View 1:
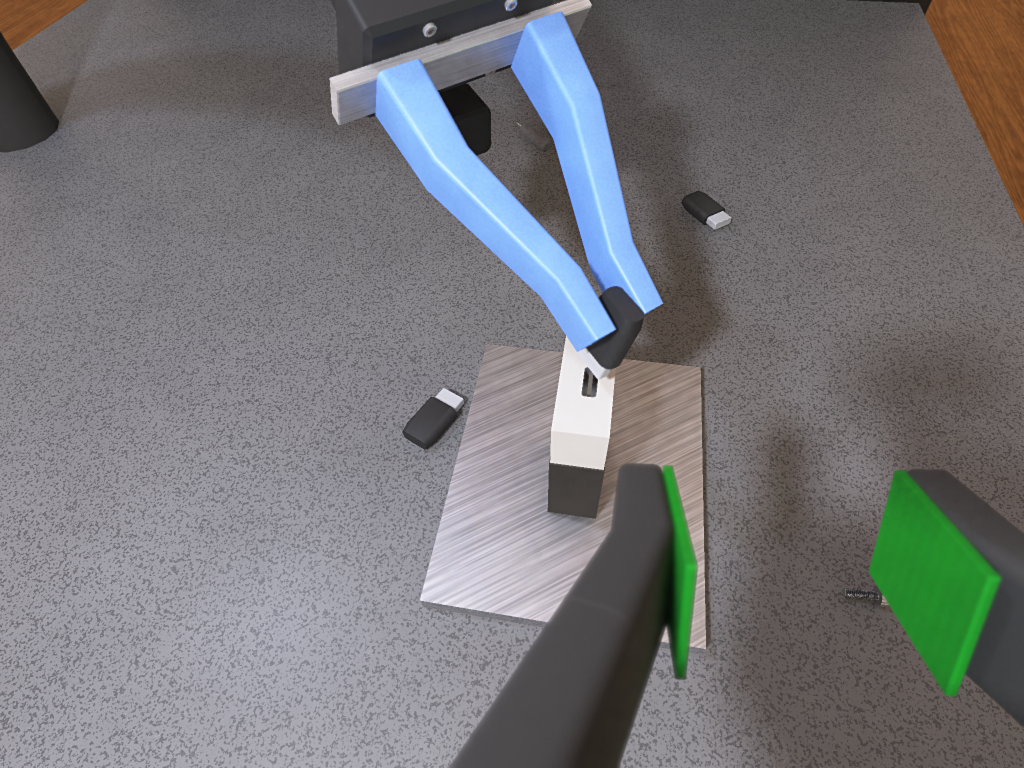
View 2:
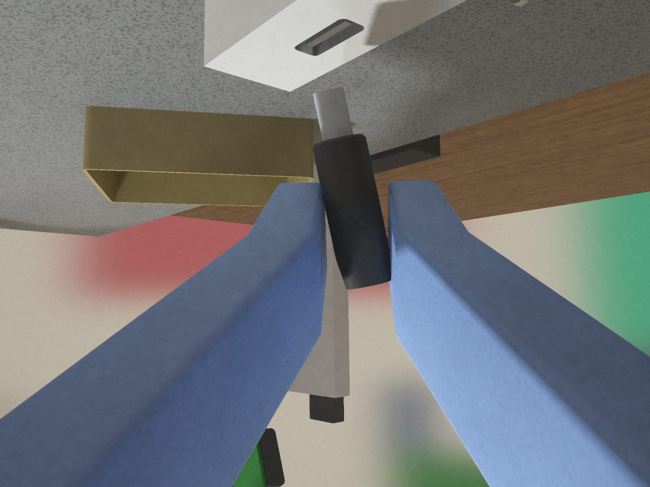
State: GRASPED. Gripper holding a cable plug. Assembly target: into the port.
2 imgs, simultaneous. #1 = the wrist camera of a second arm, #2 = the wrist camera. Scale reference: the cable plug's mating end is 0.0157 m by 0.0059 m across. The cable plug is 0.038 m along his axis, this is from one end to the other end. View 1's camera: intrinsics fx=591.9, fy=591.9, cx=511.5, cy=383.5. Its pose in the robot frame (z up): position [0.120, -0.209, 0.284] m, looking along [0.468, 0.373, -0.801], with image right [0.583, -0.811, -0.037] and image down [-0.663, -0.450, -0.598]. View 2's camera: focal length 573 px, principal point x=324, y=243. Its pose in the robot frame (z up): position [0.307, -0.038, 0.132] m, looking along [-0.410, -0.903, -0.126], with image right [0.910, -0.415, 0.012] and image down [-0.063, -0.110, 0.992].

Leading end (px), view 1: x=592, y=364
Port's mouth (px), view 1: x=590, y=382
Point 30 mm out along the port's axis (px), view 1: x=595, y=336
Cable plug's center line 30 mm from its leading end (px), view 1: x=617, y=317
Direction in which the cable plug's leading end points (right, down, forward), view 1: [-0.21, 0.56, 0.80]
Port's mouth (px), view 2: x=328, y=38
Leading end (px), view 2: x=329, y=97
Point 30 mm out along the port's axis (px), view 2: x=330, y=182
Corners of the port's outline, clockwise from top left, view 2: x=291, y=48, x=342, y=17, x=367, y=27, x=315, y=56
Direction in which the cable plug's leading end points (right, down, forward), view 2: [-0.21, -0.98, -0.02]
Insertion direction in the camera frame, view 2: [-0.01, -0.99, 0.13]
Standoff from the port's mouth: 12.6 mm
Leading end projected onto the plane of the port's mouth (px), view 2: x=328, y=38
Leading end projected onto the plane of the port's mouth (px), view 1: x=590, y=382
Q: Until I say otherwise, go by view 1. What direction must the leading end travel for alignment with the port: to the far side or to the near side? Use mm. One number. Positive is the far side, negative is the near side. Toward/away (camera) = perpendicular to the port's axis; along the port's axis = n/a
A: 0.0
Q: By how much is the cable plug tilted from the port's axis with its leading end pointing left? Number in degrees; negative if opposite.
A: 14
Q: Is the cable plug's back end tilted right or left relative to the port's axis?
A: Right
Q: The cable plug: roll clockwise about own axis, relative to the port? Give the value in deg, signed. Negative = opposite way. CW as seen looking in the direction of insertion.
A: -43
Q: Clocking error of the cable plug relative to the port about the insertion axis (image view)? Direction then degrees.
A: CCW 43 deg
